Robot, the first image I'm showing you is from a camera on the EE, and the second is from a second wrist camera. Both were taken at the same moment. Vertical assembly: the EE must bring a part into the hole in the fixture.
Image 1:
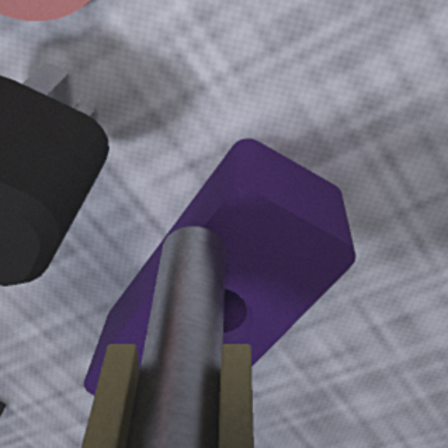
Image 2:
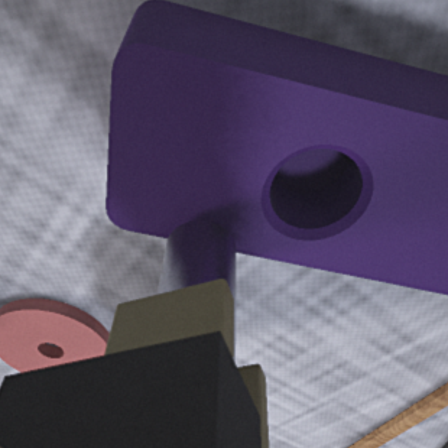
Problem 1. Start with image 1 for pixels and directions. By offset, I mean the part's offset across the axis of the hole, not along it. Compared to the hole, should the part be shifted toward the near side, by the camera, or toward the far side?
Toward the far side, 23.9 mm.
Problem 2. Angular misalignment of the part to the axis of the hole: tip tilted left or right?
left
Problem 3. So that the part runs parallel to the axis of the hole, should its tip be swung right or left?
right
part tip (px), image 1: [194, 250]
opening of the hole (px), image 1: [213, 315]
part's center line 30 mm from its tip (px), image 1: [179, 393]
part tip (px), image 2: [201, 251]
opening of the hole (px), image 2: [316, 197]
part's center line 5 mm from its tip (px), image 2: [199, 266]
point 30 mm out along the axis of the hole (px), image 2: [334, 314]
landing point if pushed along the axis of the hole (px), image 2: [201, 243]
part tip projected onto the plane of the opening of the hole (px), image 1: [195, 241]
